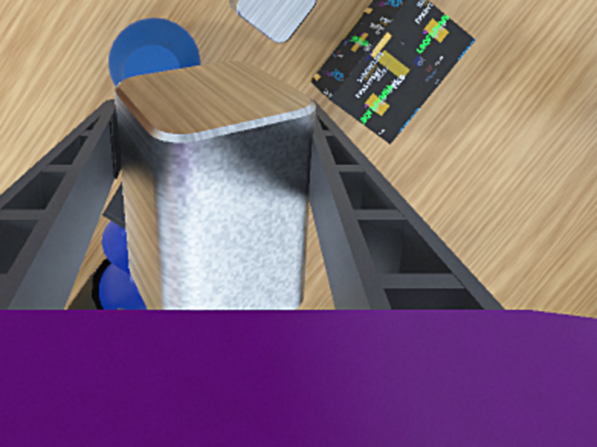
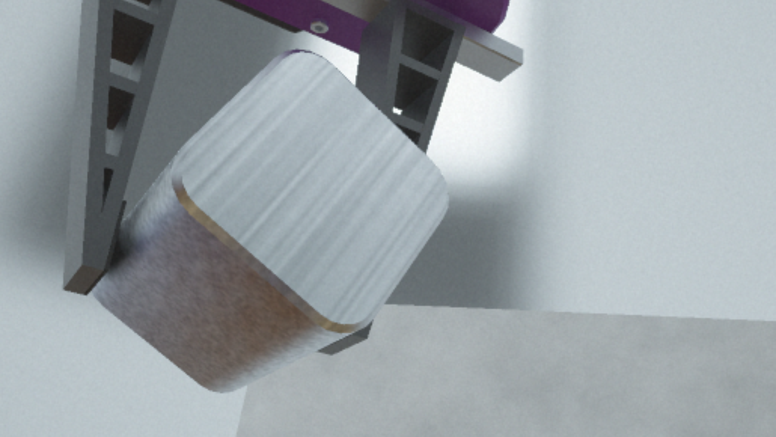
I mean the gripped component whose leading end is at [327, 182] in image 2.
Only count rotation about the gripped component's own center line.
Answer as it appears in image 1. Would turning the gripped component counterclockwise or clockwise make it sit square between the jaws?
Clockwise
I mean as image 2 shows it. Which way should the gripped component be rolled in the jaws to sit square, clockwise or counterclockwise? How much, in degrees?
Counterclockwise, 27 deg
